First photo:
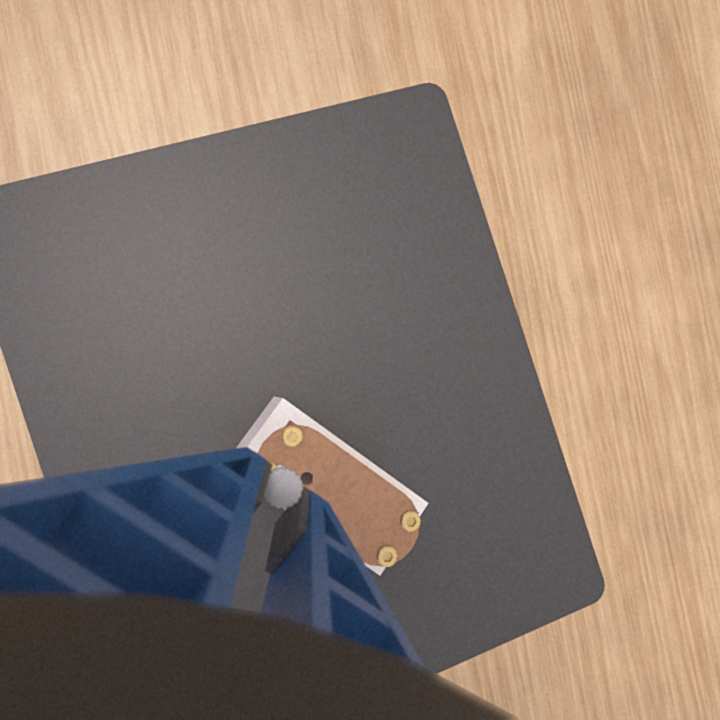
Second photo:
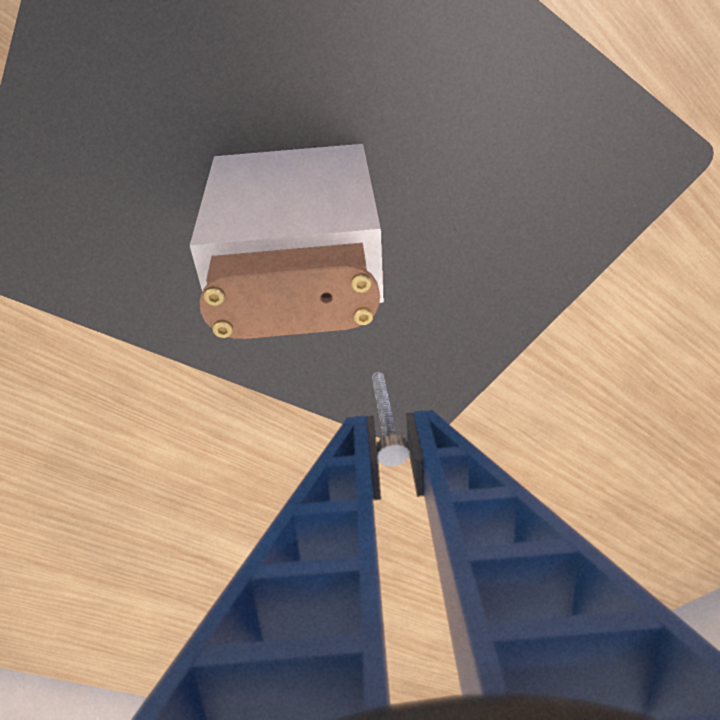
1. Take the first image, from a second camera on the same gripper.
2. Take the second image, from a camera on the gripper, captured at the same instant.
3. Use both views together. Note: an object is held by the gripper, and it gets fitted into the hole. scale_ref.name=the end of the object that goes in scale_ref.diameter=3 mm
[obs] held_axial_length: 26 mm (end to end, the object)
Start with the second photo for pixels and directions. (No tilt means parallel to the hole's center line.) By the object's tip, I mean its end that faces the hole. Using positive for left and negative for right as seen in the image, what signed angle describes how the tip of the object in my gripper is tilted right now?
2°
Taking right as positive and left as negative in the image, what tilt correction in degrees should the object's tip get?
2°
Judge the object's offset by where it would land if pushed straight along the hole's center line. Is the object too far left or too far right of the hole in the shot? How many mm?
Right, 11.7 mm
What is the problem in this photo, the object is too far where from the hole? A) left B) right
B
